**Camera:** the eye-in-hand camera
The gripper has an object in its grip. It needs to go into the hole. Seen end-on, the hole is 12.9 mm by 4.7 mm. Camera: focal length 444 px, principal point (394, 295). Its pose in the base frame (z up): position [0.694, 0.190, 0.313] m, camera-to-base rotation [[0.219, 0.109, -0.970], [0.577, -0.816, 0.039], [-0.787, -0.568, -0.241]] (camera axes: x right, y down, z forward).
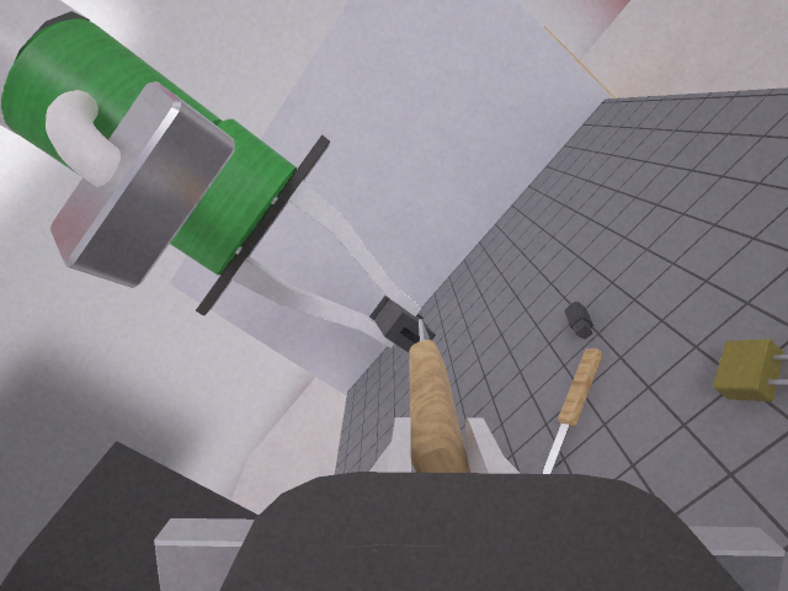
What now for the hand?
Tilt the object's back end 14° right and 3° down in the image, pivoting on its tip. Turn it 29° counterclockwise, as seen from its back end. Shift the object 1.6 mm left and 13.3 mm down in the image. Then push it straight in.
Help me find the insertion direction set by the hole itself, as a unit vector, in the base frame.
[-0.99, 0.11, 0.08]
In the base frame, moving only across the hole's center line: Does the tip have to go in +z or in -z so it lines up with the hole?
-z
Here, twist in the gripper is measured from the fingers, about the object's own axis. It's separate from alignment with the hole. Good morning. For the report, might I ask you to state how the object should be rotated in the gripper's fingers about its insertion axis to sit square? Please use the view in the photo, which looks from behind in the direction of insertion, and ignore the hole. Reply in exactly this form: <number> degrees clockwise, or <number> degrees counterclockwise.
23 degrees clockwise
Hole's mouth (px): (410, 335)
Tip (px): (423, 325)
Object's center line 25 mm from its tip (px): (424, 338)
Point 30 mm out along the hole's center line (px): (424, 354)
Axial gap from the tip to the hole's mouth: 21.3 mm
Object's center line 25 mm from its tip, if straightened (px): (437, 341)
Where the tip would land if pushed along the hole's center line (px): (413, 314)
